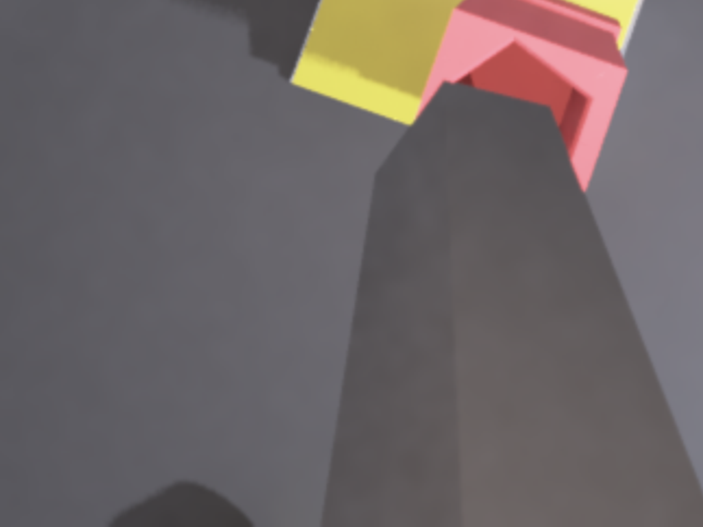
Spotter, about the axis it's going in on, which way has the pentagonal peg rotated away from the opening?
Counterclockwise
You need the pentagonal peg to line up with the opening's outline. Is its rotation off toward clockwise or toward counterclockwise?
It's off toward counterclockwise.
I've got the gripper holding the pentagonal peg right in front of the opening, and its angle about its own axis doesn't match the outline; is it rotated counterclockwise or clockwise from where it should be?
It's rotated 19.6° counterclockwise from where it should be.
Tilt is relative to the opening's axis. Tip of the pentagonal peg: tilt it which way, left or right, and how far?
12.3° to the right
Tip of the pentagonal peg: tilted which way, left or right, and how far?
12.3° to the left
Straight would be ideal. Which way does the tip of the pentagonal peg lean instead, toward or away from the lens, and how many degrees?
Toward the lens, 4.0°
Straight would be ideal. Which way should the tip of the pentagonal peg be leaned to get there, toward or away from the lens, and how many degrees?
Away from the lens, 4.0°
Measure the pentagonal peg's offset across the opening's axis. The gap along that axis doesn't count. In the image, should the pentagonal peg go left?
No
